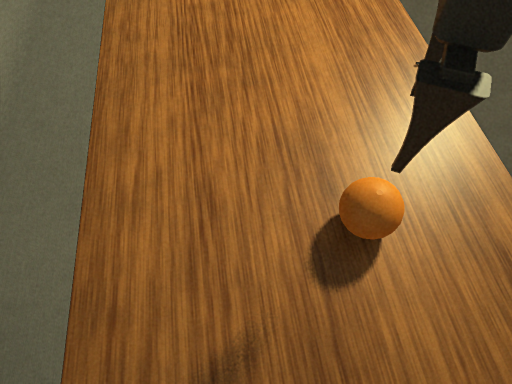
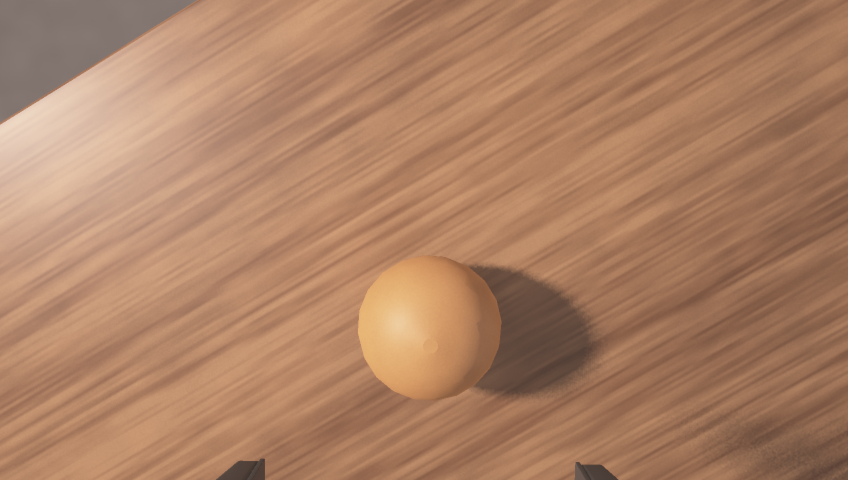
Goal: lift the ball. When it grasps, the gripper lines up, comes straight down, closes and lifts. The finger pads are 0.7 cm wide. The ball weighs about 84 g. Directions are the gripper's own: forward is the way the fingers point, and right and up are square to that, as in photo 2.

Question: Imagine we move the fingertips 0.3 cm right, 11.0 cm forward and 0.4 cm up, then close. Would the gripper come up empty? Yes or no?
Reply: No

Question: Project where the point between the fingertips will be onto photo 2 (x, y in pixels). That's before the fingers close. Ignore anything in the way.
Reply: [428, 333]

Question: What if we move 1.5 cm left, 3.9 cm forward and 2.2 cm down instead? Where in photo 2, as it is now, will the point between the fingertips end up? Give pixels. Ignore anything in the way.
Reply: [372, 476]
